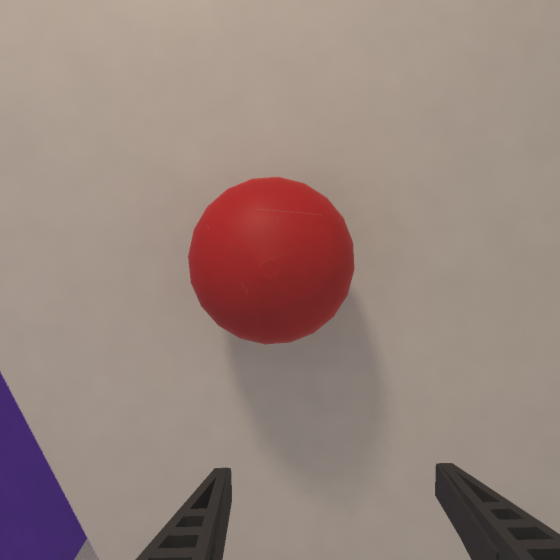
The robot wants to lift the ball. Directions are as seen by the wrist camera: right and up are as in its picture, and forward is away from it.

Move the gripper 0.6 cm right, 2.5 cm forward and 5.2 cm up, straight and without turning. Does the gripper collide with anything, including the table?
Yes.

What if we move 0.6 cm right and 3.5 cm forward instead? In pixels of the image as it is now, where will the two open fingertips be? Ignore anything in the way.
[254, 443] and [417, 440]

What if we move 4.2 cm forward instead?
[242, 437] and [399, 433]

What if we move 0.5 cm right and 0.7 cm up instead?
[247, 464] and [450, 459]

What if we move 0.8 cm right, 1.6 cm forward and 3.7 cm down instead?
[257, 558] and [440, 554]

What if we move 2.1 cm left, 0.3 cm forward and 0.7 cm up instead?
[172, 460] and [372, 456]

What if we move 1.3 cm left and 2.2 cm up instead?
[193, 418] and [396, 414]
